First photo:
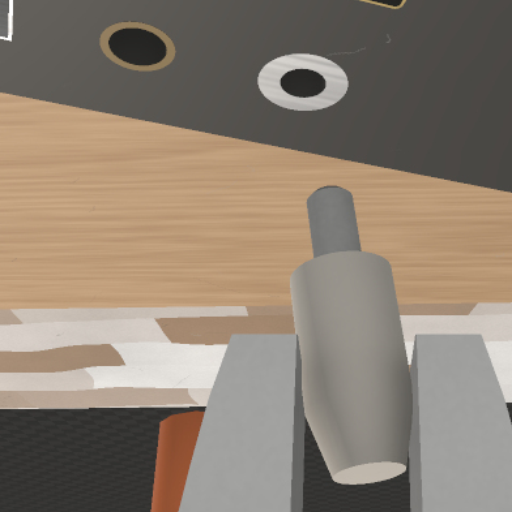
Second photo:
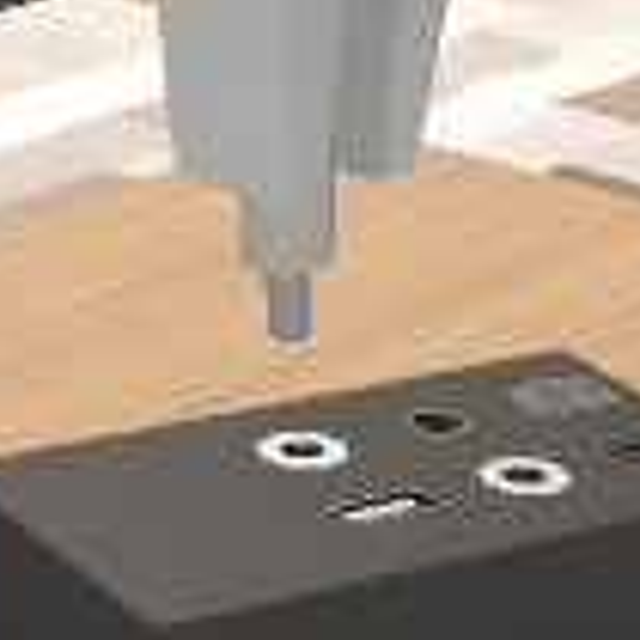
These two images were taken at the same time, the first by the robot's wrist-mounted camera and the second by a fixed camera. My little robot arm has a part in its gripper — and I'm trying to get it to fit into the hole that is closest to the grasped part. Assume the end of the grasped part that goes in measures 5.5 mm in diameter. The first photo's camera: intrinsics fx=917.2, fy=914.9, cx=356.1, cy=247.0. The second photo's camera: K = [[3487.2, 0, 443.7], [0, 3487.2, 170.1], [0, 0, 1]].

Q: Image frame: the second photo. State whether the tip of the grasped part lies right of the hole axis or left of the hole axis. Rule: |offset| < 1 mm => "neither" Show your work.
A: Tip at (290, 335), hole at (302, 450)
Gap along the axis ≈ 16.3 mm
Pushed straight in, it lands at (283, 456)
Its miss has a component of 19.0 px left
Scale that way ≈ 7.97 px/mm
Offset = 19.0 / 7.97 = 2.4 mm
=> left
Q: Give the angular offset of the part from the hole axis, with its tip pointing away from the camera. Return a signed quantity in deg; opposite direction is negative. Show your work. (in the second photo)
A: If it were straight, the part would be seen about 69° from end-on
It's seen about 63° from end-on
Its back end leans 69 - 63 = 6° toward the camera, so its tip points away from the camera
=> 6
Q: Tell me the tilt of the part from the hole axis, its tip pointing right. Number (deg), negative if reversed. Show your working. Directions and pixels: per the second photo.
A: Tip at (290, 335)
10 mm back along its center line: (288, 262)
If it were straight, that would be at (294, 259)
The difference has a component of 5.8 px left
At about 8.15 px/mm, that's 5.8 / 8.15 = 0.7 mm
Its back end leans asin(0.7 / 10) = 4° that way, so its tip points right
=> 4
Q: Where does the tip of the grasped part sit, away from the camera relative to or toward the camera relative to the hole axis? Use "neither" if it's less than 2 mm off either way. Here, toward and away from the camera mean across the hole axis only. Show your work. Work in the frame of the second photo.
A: The second photo: tip at (290, 335), hole at (302, 450)
The first photo: tip at (328, 194), hole at (303, 83)
Let g be the gap along the axis, d the offset away from the second photo's camera, and s the offset to the right in the second photo
s ≈ -2.4 mm
In the second photo it looks 14.0 mm out along the axis: 0.92 g + 0.38 d = 14.0
In the first photo it looks 3.5 mm across the axis (right is positive): -0.76 d - 0.65 s = 3.5
Solving: g = 16.3 mm, d = -2.6 mm
=> toward
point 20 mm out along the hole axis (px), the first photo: (298, 220)
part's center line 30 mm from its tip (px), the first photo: (364, 439)
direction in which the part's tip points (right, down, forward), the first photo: [-0.14, -0.87, 0.48]
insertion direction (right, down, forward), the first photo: [0.00, -0.88, 0.47]
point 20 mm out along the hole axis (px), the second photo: (311, 301)
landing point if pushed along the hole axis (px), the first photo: (330, 85)
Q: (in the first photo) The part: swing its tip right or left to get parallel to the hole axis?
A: right
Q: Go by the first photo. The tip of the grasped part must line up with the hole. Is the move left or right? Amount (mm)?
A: left, 3.5 mm
